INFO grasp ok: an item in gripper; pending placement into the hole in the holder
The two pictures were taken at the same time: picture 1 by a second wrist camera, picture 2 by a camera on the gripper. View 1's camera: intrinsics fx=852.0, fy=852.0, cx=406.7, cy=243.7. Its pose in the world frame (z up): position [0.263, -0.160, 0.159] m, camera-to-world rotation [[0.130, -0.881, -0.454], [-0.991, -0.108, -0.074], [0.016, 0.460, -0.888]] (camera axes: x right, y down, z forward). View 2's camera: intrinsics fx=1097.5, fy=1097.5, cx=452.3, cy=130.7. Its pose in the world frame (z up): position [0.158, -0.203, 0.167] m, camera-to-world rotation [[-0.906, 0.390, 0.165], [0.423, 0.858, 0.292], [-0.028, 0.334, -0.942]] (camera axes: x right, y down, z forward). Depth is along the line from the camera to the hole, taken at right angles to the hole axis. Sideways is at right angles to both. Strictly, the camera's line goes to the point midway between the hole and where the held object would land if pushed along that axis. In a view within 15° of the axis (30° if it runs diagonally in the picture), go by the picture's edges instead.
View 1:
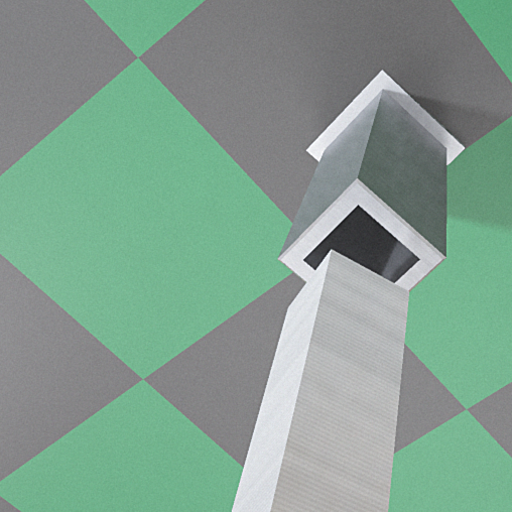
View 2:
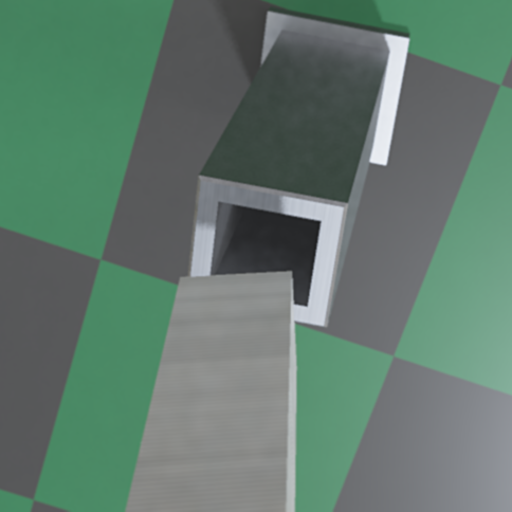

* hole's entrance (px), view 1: (361,259)
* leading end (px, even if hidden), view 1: (348,297)
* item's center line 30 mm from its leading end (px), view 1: (313,483)
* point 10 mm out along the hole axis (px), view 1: (354,291)
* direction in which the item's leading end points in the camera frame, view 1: [0.06, -0.57, 0.82]
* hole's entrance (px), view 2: (263,255)
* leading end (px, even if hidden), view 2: (239,320)
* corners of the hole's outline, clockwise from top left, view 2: (218,201), (321,220), (307,307), (208,288)
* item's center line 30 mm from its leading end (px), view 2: (219,501)
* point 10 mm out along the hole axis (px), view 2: (245,302)
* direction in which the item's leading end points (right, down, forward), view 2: [-0.13, -0.33, 0.94]
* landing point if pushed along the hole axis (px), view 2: (263,260)
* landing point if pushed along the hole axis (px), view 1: (357,256)
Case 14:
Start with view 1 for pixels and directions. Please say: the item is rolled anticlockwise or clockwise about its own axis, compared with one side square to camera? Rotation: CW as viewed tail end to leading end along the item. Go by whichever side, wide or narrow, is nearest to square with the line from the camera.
clockwise
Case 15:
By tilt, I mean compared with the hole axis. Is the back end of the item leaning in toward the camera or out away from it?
away
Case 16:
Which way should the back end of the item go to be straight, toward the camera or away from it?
Toward the camera, by 11°.
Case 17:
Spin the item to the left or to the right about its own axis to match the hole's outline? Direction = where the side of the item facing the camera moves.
right
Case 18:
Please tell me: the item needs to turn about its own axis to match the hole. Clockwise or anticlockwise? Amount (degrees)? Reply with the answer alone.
clockwise, 10 degrees
